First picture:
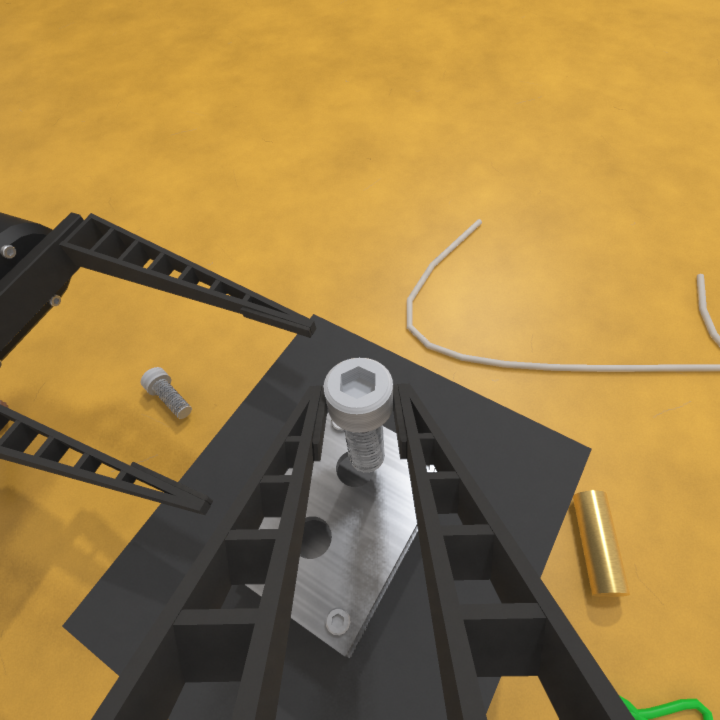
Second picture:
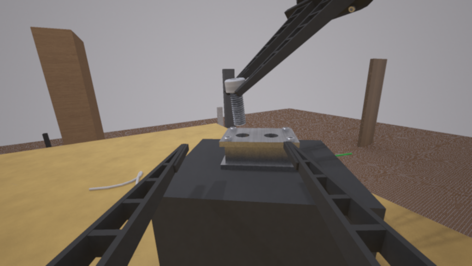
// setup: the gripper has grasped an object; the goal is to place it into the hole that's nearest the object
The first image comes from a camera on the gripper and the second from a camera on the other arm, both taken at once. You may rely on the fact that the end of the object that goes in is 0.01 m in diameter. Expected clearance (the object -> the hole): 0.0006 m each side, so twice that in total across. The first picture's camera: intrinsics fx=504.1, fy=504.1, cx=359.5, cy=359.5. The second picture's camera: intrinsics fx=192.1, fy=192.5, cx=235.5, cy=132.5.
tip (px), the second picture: [240, 123]
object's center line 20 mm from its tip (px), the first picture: [362, 418]
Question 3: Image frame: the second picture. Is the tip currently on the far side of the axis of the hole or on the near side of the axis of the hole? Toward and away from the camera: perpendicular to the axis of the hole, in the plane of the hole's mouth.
far side
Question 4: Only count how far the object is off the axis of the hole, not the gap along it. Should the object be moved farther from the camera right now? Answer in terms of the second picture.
No
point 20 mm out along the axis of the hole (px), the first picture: [351, 441]
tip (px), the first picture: [366, 456]
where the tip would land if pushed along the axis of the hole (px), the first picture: [367, 467]
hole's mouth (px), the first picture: [355, 468]
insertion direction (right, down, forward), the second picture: [0.03, 0.96, 0.27]
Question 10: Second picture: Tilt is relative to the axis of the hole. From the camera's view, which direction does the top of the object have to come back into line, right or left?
Right
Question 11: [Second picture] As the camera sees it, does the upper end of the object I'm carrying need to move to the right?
Yes
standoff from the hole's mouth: 8.5 mm
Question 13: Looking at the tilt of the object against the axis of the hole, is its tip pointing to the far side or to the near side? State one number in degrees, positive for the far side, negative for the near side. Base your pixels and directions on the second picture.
4
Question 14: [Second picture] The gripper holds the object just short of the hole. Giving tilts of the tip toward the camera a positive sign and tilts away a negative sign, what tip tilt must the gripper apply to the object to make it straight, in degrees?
+4°
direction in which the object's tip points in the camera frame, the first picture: [0.07, 0.62, 0.78]
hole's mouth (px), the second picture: [242, 135]
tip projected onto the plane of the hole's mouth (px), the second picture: [240, 134]
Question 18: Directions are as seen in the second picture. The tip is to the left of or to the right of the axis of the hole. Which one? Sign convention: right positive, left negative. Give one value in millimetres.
-1.7
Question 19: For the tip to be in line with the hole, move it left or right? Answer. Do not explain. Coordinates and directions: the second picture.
right
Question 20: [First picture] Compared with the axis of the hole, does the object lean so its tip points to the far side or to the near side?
near side
